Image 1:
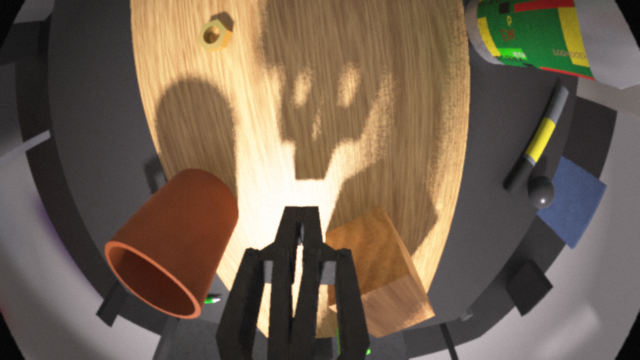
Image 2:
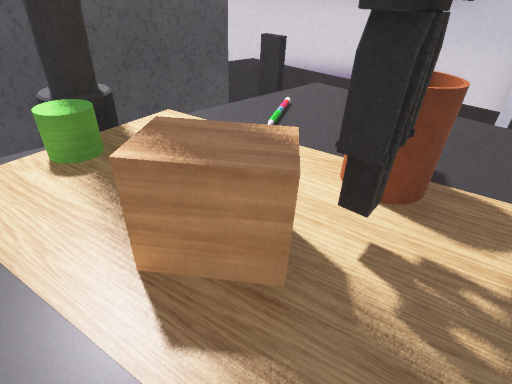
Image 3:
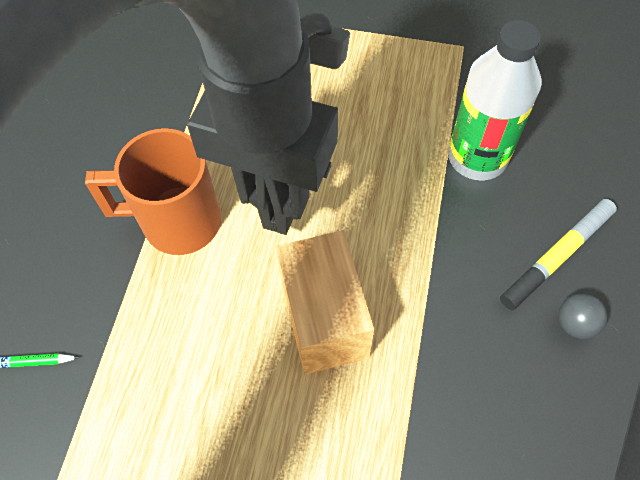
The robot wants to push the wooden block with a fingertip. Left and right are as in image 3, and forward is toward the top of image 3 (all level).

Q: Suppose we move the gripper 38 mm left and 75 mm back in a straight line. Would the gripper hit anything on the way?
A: Yes.
